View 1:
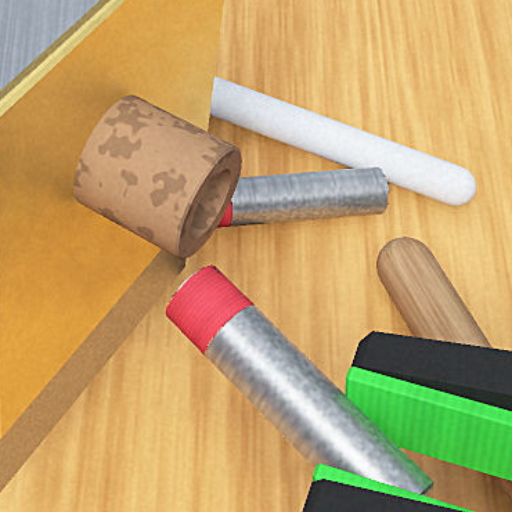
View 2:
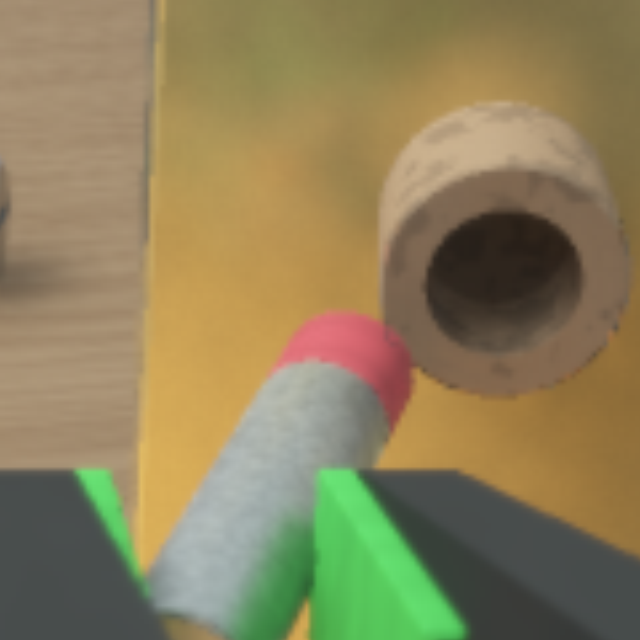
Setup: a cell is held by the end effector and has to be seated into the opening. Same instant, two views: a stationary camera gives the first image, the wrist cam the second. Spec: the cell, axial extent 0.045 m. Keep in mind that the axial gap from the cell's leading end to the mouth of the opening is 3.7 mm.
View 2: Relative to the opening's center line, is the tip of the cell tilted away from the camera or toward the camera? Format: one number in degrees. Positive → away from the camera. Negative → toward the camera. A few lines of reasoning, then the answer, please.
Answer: Tip at (350, 369)
30 mm back along its center line: (239, 565)
If it were straight, that would be at (342, 524)
The difference has a component of 43.7 px away from the camera
At about 13.27 px/mm, that's 43.7 / 13.27 = 3.3 mm
Its rear end leans asin(3.3 / 30) = 6° that way, so its tip points toward the camera
Answer: -6
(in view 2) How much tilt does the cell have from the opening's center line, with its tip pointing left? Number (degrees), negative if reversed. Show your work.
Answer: Tip at (350, 369)
30 mm back along its center line: (239, 565)
If it were straight, that would be at (342, 524)
The difference has a component of 106.8 px left
At about 14.8 px/mm, that's 106.8 / 14.8 = 7.2 mm
Its rear end leans asin(7.2 / 30) = 14° that way, so its tip points right
Answer: -14
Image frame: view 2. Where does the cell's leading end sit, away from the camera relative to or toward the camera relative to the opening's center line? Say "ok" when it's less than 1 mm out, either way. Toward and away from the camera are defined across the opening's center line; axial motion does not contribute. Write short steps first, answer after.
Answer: View 2: tip at (350, 369), opening at (503, 283)
View 1: tip at (189, 289), opening at (211, 204)
Let g be the gap along the axis, d the offset away from view 2's camera, and s the offset to the right in view 2
s ≈ -12.0 mm
In view 2 it looks 4.7 mm out along the axis: 0.32 g + 0.94 d + 0.1 s = 4.7
In view 1 it looks 3.0 mm out along the axis: 0.96 g + 0.24 d + 0.15 s = 3.0
Solving: g = 3.7 mm, d = 5.0 mm
Answer: Away
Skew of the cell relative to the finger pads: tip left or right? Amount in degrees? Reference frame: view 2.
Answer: Right, 24°
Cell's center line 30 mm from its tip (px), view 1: (334, 436)
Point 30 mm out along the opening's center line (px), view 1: (386, 297)
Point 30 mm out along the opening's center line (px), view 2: (523, 425)
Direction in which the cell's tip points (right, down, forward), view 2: [0.41, -0.53, 0.74]
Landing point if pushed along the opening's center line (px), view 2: (350, 353)
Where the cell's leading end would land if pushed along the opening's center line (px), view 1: (168, 277)
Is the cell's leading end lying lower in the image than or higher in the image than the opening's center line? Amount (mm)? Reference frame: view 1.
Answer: Lower, 12.9 mm
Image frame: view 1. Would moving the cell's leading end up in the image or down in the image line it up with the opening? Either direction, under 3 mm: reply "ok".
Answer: Up
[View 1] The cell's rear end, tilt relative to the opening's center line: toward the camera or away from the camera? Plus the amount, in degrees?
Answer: Toward, 1°
